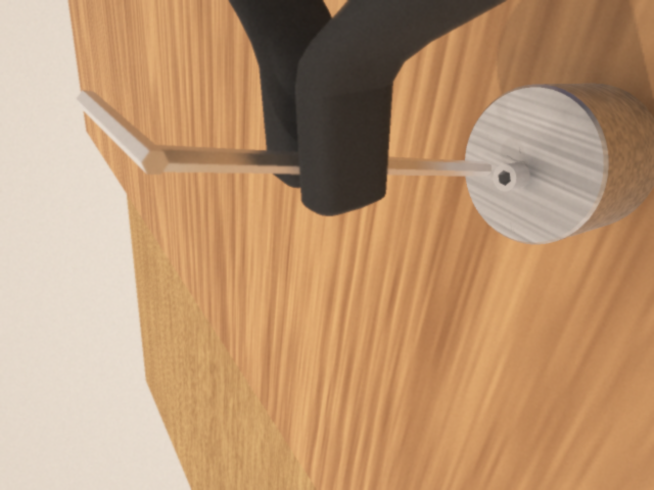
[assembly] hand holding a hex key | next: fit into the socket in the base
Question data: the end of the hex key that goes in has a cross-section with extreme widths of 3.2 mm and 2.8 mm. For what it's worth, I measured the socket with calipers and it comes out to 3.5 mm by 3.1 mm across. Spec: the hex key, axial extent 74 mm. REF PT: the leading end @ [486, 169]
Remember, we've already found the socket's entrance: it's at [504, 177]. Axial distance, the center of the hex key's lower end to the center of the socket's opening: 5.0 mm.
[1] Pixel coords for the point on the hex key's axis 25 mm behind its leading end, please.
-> [412, 166]

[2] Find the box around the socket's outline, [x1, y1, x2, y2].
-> [498, 170, 510, 185]

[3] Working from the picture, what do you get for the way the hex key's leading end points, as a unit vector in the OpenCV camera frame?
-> [0.75, -0.09, 0.65]

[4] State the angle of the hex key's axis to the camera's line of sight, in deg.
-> 31 deg

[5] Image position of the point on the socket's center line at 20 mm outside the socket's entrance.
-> [440, 189]

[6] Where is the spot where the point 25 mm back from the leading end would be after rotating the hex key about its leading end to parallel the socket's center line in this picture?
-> [398, 182]

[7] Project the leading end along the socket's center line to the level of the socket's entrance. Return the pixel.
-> [500, 166]

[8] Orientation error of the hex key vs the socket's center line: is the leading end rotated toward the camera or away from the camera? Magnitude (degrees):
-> Away, 9 deg

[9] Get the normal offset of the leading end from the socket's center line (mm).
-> 2.6 mm
